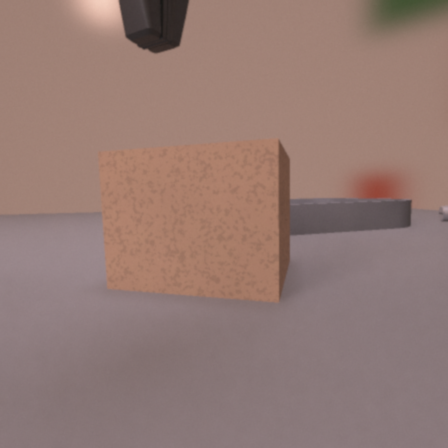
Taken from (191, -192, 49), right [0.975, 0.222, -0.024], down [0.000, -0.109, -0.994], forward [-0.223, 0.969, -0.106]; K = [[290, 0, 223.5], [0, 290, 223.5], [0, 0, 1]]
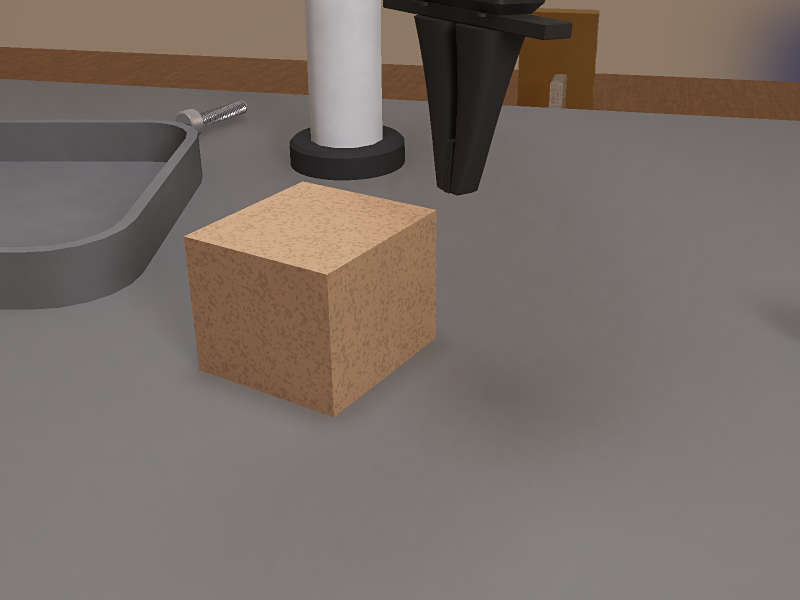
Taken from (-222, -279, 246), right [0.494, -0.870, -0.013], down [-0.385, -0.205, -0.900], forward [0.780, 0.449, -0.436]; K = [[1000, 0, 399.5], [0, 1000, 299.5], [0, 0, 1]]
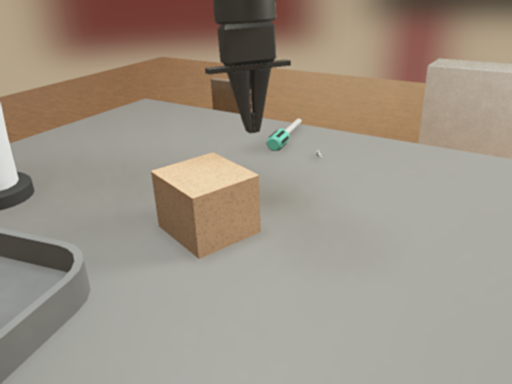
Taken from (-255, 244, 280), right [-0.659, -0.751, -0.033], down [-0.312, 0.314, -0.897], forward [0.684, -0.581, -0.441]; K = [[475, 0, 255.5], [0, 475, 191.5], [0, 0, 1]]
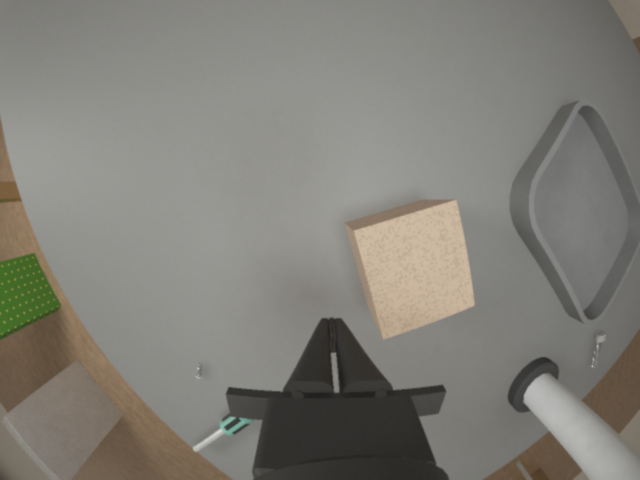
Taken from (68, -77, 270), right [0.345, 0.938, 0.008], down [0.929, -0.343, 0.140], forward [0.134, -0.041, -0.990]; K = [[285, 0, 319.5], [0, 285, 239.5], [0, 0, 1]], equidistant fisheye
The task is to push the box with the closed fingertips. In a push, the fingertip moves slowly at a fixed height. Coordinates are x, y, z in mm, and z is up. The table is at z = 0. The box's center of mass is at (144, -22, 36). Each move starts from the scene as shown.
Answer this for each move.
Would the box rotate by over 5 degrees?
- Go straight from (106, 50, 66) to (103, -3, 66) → Yes
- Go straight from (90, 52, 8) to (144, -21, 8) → Yes
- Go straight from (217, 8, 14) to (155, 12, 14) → Yes
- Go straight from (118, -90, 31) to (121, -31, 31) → Yes
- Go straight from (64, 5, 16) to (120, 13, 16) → Yes
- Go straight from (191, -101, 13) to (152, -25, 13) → Yes
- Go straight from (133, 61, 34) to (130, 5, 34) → Yes
